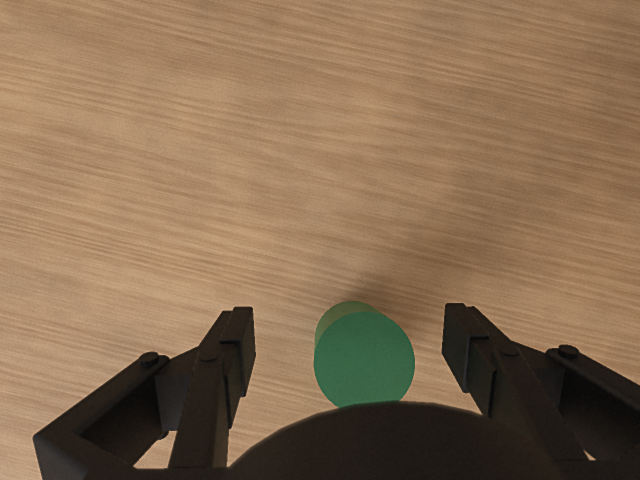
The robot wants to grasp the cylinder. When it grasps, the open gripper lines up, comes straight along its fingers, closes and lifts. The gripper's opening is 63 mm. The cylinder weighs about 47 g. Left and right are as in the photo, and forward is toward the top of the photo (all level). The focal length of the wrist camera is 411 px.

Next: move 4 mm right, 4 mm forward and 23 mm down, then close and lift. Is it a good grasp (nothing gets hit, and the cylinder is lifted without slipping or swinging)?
Yes.

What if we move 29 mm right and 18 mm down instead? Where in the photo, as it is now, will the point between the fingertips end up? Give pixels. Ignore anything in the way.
[421, 323]

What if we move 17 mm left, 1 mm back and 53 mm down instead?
[303, 315]

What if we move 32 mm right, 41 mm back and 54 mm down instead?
[409, 403]

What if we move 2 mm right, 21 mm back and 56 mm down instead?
[344, 358]

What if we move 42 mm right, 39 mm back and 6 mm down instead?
[469, 442]
